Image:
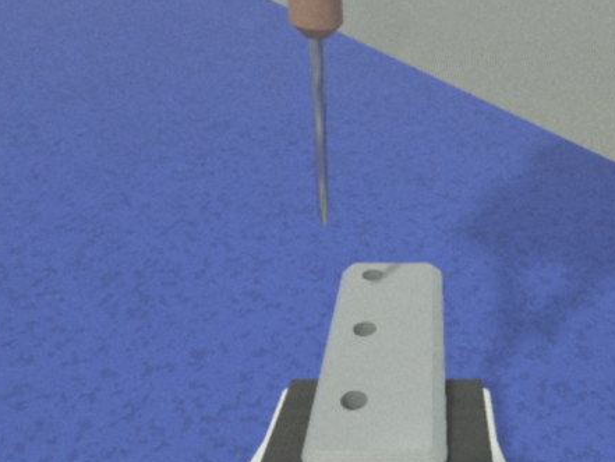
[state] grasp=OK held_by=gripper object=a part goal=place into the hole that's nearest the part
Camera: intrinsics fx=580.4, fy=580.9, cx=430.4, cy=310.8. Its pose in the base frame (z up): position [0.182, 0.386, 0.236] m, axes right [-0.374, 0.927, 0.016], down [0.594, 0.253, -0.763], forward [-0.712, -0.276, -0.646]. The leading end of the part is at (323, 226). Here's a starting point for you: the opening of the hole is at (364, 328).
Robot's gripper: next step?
Tilt the part's back end 4.4 degrees to the left and 5.5 degrees away from the viewer, pivoting on its tip. Move the part 0.0060 m to the right and 0.0030 m toward the viewer. Then guide it straight in.

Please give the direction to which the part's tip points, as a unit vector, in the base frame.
[0.01, -0.08, -1.00]

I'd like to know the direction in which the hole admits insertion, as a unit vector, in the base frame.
[0.05, 0.04, -1.00]

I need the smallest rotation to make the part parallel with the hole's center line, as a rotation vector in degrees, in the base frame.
[7, -2, 0]

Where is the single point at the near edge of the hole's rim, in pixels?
(365, 336)

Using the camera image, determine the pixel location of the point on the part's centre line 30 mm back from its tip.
(317, 66)

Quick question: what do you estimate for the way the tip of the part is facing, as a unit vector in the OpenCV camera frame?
[-0.09, 0.75, 0.66]

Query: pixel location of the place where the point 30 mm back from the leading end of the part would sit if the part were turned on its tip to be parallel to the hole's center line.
(302, 61)

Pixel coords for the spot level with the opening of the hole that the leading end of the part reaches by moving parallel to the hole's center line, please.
(335, 323)

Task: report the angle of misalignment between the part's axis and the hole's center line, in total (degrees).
7.0 degrees
